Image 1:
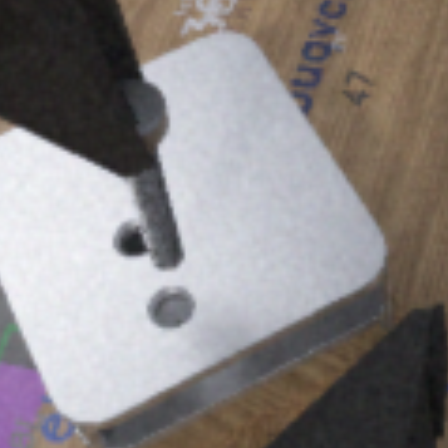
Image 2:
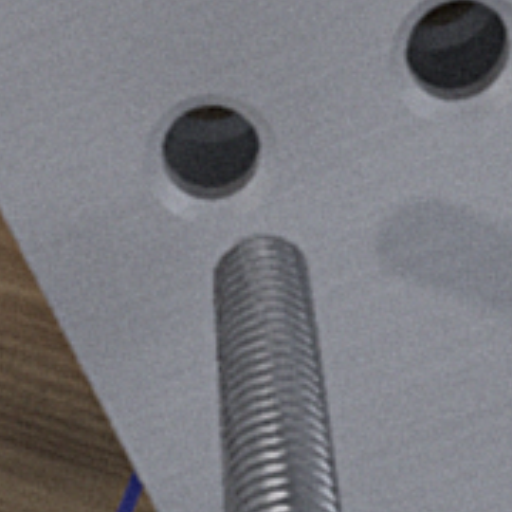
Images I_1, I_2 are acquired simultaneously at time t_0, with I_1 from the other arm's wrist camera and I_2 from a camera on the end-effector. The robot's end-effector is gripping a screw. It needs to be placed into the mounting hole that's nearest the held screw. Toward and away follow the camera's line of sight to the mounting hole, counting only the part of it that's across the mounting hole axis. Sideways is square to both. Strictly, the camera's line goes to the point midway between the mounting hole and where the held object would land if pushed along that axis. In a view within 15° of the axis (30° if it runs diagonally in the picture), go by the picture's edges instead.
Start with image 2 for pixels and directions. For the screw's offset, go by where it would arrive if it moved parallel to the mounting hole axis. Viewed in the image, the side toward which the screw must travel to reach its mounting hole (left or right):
Left
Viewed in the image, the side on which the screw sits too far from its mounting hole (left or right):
Right
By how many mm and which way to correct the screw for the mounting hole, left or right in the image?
5 mm left
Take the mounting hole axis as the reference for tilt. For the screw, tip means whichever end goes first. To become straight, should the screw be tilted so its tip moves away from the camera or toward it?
It should be tilted so its tip moves away from the camera.
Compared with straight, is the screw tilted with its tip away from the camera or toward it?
It's tilted with its tip toward the camera.
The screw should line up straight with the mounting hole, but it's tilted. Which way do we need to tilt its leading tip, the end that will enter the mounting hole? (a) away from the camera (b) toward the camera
a
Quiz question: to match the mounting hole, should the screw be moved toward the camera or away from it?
Toward it
